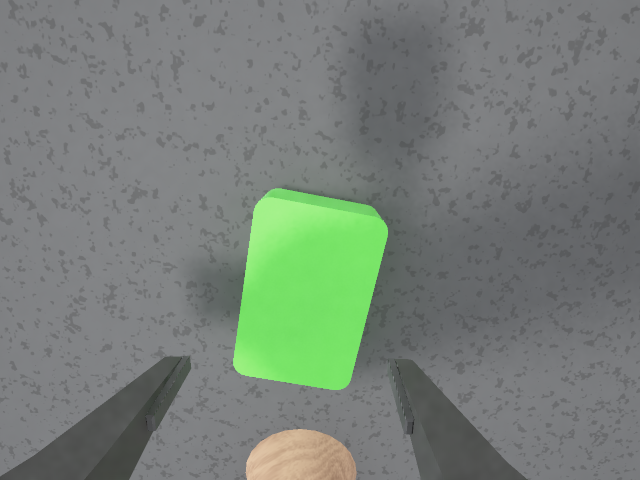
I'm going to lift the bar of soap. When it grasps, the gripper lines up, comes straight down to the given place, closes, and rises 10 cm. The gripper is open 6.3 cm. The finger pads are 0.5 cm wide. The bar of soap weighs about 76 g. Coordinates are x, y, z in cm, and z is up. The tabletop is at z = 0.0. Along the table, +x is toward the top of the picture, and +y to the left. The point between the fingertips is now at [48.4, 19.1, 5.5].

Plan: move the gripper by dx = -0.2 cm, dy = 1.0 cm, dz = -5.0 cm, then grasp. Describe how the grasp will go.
A finger hits the bar of soap on the way in.
